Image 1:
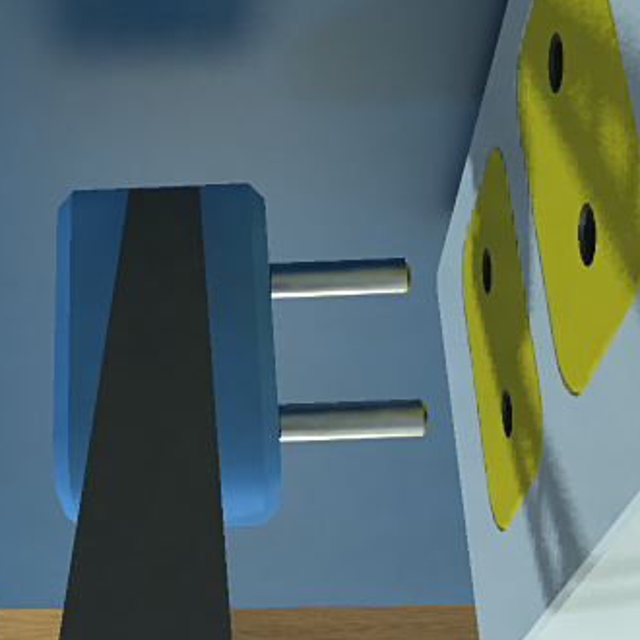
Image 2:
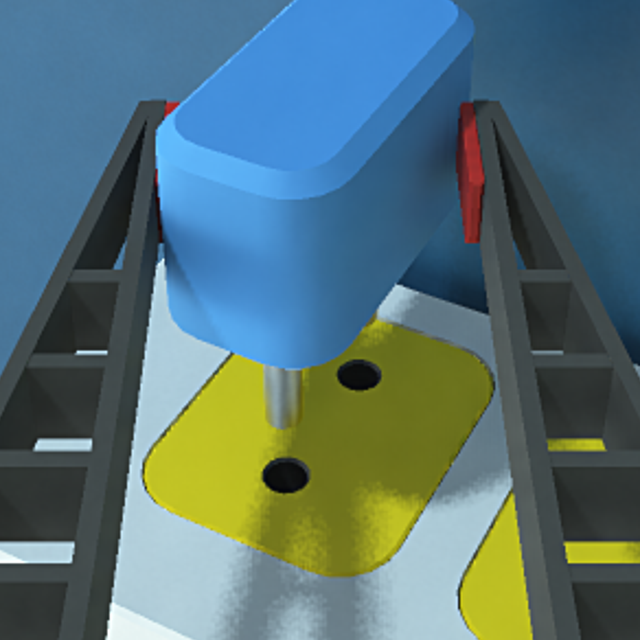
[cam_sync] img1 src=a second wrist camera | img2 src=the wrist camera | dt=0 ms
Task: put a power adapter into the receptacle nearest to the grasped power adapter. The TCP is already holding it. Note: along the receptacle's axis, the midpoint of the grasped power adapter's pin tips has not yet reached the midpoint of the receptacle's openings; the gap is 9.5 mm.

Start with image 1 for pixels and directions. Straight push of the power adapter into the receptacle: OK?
Yes. It's lined up and straight, so slide it straight in.

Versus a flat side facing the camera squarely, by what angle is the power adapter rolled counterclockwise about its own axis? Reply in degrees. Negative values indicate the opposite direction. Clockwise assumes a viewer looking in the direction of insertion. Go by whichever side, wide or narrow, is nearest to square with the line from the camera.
+26

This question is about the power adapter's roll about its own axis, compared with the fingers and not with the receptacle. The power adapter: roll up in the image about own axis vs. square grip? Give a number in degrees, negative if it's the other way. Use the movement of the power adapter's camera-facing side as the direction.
-28

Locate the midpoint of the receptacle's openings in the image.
(496, 340)

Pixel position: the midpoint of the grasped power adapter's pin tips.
(416, 344)

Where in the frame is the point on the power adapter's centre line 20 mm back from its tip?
(249, 351)

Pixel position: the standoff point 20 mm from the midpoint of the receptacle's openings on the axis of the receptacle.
(329, 346)

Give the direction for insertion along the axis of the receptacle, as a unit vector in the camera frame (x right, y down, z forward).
[1.00, -0.04, -0.04]

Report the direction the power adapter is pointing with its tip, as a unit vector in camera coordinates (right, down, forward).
[1.00, -0.04, -0.03]

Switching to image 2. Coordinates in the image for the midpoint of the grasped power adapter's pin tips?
(323, 366)

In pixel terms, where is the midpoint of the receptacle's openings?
(324, 423)

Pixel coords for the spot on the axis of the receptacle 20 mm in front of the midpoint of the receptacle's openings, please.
(323, 298)

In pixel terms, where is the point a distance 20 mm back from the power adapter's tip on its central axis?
(323, 234)

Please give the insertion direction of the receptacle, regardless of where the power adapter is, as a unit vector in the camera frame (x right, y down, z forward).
[0.01, 0.82, 0.57]

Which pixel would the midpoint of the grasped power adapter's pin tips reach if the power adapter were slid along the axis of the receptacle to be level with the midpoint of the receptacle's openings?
(323, 423)

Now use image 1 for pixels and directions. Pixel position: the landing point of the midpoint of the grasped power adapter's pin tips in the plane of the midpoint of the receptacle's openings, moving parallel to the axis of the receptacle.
(496, 341)
